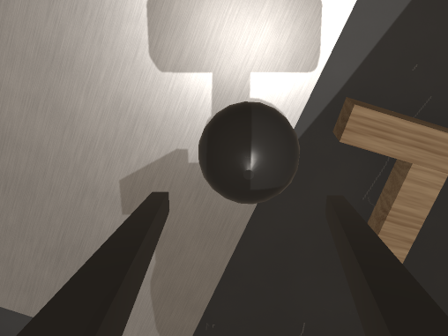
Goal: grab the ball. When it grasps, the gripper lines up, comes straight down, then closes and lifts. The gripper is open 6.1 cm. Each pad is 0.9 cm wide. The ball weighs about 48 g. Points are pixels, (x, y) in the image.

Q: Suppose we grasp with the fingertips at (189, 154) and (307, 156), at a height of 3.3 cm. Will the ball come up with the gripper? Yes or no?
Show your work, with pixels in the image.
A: Way in: clear.
The fingers overlap it by 2.1 cm from their tips.
Width at the pads: 5.1 cm
Once gripped, the pads press on it about 10° from head-on.
Weight: about 48 g
Center of mass: (249, 152), 0.1 cm horizontally from the middle of where it's gripped
The pads can hold that.
Answer: Yes
